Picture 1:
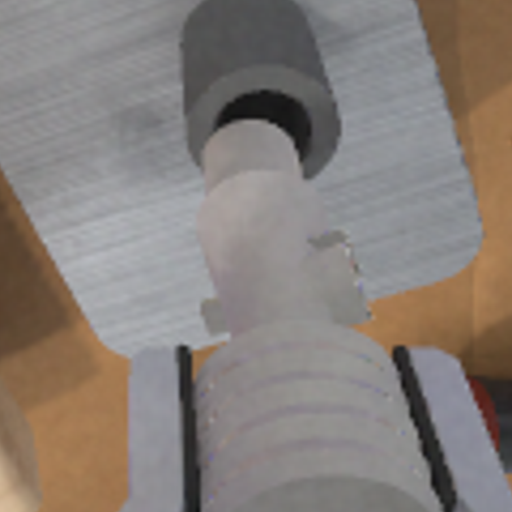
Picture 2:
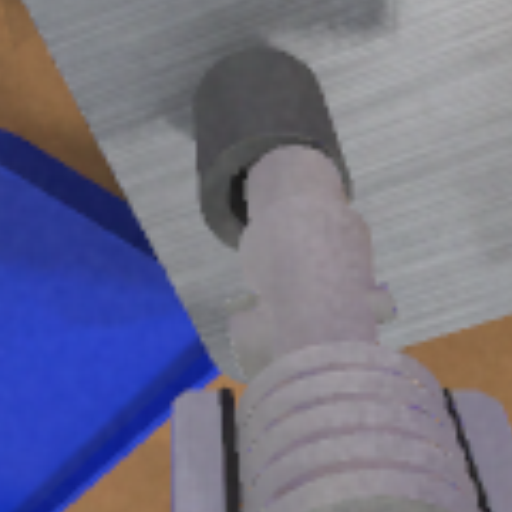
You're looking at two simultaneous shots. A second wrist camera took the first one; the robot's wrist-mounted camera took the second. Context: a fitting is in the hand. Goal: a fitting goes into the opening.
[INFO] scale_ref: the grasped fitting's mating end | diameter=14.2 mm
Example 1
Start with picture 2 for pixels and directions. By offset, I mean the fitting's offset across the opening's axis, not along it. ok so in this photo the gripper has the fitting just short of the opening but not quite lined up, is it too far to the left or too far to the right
too far to the right

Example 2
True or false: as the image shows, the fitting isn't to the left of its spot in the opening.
True

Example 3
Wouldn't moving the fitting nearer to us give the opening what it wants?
No

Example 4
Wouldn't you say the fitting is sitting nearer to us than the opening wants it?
Yes

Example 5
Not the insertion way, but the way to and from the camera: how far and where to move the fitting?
2.9 mm farther from the camera
